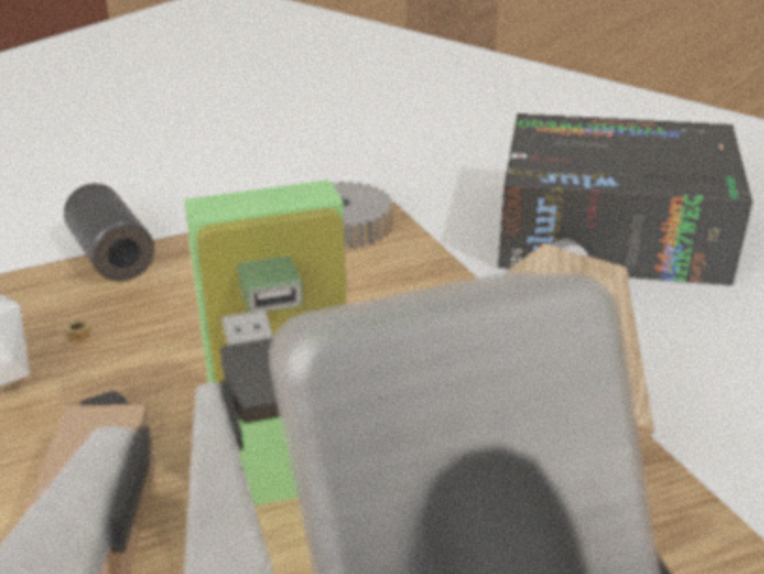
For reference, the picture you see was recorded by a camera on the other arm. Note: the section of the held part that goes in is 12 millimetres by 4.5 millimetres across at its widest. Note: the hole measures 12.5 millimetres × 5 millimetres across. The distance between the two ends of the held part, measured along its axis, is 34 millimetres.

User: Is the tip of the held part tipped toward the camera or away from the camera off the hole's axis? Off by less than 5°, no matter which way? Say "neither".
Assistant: Toward
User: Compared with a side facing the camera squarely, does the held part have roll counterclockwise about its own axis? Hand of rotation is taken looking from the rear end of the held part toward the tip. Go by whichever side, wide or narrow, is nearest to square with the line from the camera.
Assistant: No
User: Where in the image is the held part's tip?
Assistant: (244, 319)
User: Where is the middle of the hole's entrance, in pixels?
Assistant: (275, 297)
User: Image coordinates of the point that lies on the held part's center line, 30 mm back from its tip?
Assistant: (266, 401)
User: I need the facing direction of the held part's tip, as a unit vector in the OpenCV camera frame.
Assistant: [-0.27, -0.77, 0.58]
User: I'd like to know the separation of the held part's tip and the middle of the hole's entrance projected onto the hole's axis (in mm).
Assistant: 9 mm
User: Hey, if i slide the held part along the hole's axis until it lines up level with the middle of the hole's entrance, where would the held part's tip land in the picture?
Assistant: (238, 303)
